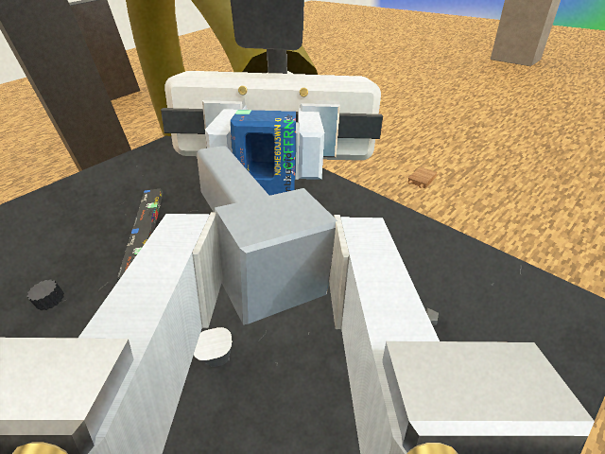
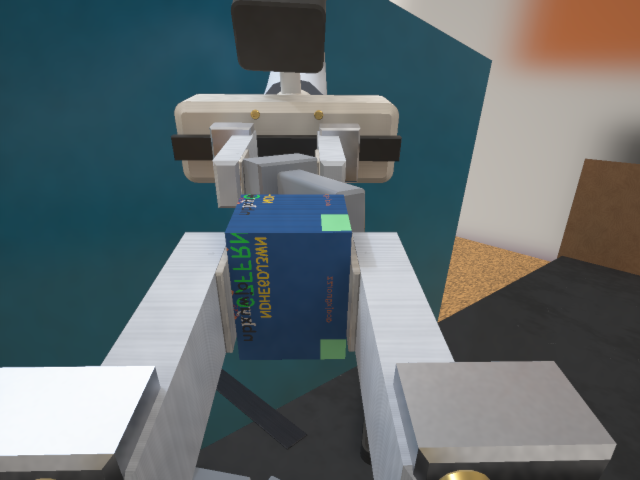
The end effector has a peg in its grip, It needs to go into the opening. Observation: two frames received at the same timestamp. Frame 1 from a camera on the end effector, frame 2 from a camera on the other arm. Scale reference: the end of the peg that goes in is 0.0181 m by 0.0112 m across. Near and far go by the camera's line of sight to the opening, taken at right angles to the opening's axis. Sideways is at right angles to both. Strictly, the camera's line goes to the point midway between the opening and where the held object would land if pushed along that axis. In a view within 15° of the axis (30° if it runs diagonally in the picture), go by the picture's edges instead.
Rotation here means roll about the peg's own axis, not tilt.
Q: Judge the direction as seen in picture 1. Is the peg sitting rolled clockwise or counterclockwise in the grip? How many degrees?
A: Clockwise, 2 degrees
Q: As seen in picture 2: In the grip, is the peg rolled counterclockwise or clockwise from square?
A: Counterclockwise
